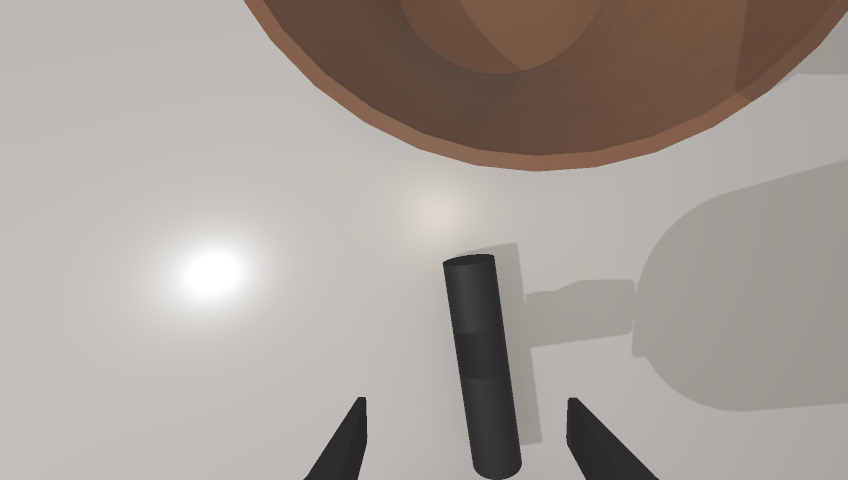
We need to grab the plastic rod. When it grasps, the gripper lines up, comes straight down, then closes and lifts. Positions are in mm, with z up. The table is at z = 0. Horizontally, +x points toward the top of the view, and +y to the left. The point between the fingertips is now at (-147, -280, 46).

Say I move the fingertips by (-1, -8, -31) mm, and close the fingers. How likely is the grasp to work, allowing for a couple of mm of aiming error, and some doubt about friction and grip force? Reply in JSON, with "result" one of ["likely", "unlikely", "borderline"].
{"result": "borderline"}
